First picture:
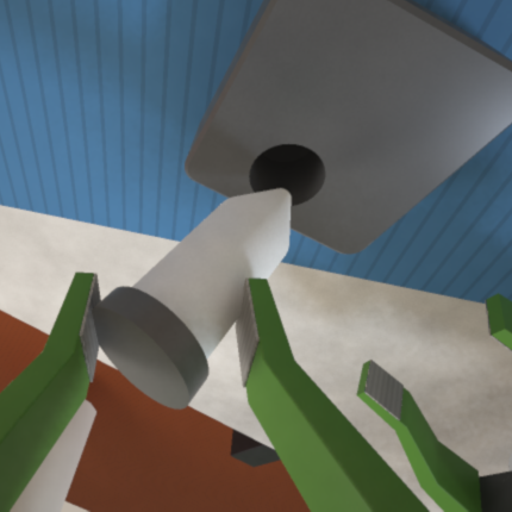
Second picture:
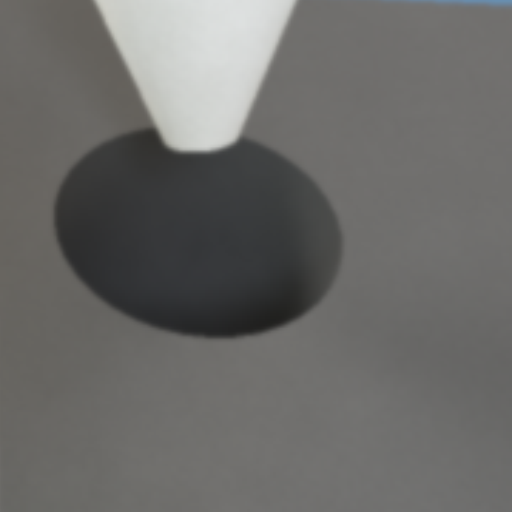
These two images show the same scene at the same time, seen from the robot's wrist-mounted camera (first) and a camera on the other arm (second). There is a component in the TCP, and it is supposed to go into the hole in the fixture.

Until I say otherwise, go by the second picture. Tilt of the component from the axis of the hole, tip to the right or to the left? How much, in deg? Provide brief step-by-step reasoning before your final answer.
Tip at [201, 137]
10 mm back along its center line: [199, 27]
If it were straight, that would be at [225, 49]
The difference has a component of 32.0 px to the left
At about 11.42 px/mm, that's 32.0 / 11.42 = 2.8 mm
Its rear end leans asin(2.8 / 10) = 16° that way, so its tip points to the right
So: Right, 16°
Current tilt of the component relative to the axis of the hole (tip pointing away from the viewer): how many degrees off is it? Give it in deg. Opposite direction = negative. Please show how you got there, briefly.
If it were straight, the component would be seen about 49° from end-on
It's seen about 69° from end-on
Its rear end leans 69 - 49 = 20° away from the viewer, so its tip points toward the viewer
So: -20
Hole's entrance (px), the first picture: [286, 177]
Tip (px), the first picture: [282, 196]
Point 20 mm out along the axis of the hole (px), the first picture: [286, 207]
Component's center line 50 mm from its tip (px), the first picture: [207, 279]
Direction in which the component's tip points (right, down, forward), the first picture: [0.61, -0.53, 0.59]
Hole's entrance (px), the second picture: [198, 227]
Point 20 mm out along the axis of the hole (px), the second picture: [246, 62]
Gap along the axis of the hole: 11.0 mm
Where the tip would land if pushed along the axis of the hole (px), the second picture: [177, 223]
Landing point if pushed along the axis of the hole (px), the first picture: [282, 180]
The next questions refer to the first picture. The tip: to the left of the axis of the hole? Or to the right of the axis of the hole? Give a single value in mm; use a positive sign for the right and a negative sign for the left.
-1.4
